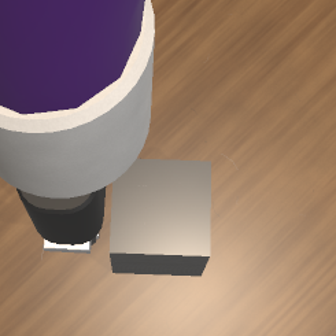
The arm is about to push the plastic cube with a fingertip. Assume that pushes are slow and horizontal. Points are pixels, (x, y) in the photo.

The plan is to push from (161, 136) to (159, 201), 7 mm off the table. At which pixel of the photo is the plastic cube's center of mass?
(159, 219)

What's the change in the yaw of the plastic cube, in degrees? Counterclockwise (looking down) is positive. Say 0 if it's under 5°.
0
